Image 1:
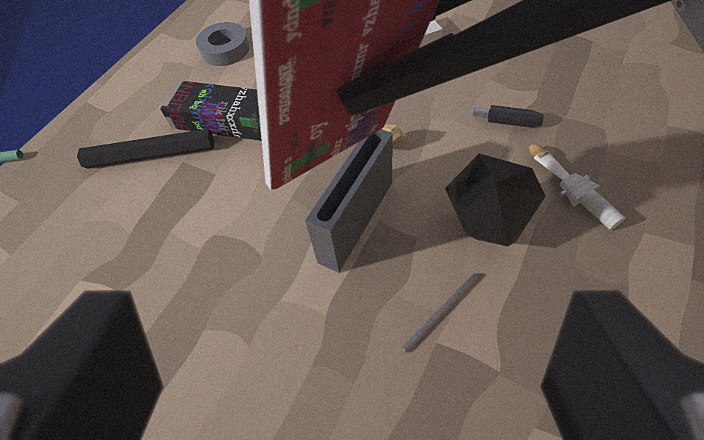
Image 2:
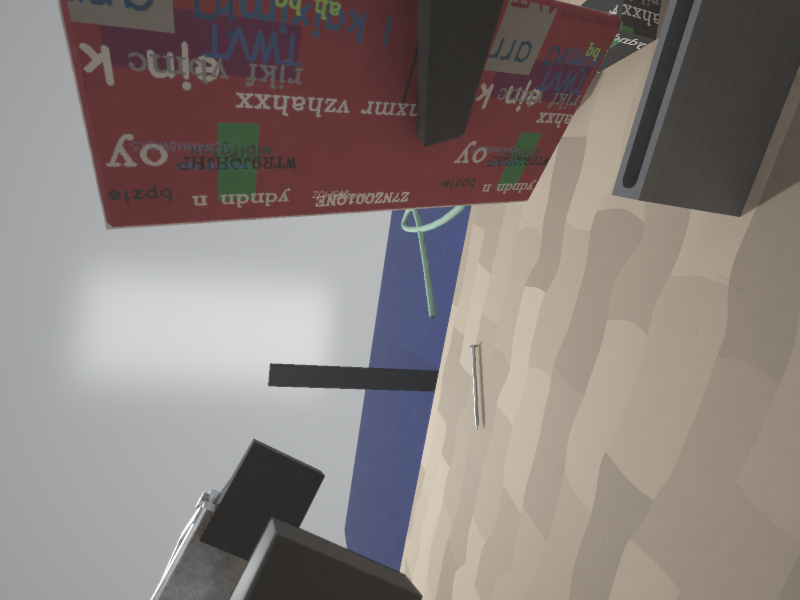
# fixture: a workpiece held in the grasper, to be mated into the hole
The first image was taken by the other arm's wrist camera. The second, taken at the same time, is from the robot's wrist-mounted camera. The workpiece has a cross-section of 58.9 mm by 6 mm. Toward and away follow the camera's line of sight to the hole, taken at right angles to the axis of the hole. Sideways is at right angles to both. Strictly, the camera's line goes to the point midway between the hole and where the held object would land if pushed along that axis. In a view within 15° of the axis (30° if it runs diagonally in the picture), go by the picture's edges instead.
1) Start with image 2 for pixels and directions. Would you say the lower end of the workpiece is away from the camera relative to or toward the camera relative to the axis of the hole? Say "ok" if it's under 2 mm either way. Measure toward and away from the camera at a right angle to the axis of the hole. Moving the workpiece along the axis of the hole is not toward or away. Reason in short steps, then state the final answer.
Image 2: tip at (565, 119), hole at (657, 92)
Image 1: tip at (327, 153), hole at (351, 174)
Let g be the gap along the axis, d the offset away from image 2's camera, and s the offset downward in image 2
s ≈ 13.2 mm
In image 2 it looks 21.6 mm out along the axis: 0.79 g + 0.62 d - 0.03 s = 21.6
In image 1 it looks -9.1 mm across the axis (right is positive): -0.74 d - 0.67 s = -9.1
Solving: g = 27.6 mm, d = 0.3 mm
So: ok
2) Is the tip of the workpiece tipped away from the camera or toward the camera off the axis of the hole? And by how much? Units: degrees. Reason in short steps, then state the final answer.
If it were straight, the workpiece would be seen about 60° from end-on
It's seen about 41° from end-on
Its back end leans 60 - 41 = 19° toward the camera, so its tip points away from the camera
So: away, 19°
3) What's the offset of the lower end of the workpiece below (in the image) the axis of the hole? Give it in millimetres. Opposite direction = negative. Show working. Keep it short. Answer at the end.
Tip at (565, 119), hole at (657, 92)
Gap along the axis ≈ 27.7 mm
Pushed straight in, it lands at (638, 134)
Its miss has a component of 46.6 px down in the image
Scale that way ≈ 3.53 px/mm
Offset = 46.6 / 3.53 = 13.2 mm
So: 13.2
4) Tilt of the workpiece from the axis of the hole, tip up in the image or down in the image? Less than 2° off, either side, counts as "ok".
up
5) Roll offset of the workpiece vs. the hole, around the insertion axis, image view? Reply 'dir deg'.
cw 26
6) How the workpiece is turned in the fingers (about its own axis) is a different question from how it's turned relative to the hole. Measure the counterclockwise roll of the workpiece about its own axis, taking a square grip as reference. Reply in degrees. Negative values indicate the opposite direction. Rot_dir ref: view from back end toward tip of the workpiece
14
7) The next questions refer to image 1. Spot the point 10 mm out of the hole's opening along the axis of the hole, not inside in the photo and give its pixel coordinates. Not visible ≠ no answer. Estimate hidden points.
(350, 160)
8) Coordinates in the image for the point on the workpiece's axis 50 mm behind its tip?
(343, 85)
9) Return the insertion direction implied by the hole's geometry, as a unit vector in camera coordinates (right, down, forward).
[0.07, 0.54, 0.84]
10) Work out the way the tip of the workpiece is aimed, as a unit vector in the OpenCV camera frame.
[-0.15, 0.30, 0.94]
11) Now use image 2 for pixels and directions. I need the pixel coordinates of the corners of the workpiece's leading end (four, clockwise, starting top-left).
(612, 16), (623, 22), (528, 199), (521, 192)
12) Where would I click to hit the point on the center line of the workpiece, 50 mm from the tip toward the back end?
(434, 112)
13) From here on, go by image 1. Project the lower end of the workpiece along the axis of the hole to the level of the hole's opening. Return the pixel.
(334, 191)
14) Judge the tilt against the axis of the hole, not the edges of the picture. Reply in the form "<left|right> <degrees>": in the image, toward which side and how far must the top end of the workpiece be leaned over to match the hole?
left 10
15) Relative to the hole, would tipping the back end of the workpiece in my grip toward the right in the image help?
No
